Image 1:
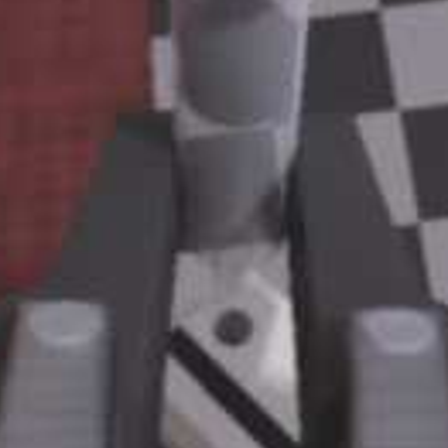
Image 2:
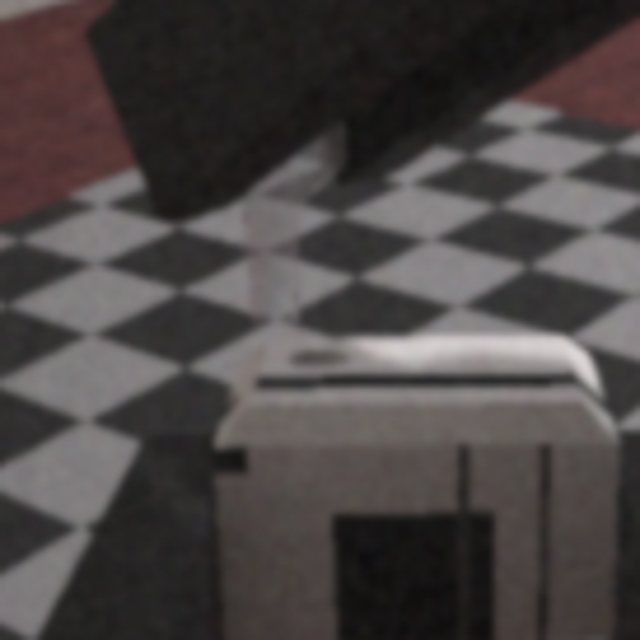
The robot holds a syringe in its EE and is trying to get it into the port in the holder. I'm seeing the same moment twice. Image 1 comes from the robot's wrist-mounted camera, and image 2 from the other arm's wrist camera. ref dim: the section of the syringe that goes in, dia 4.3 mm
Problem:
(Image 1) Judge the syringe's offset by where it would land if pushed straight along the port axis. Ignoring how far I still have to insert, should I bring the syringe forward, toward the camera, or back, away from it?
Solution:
I should bring it forward.
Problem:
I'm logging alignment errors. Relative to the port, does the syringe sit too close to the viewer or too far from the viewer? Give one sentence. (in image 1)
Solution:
It sits too far from the viewer.
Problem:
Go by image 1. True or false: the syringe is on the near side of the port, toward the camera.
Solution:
False
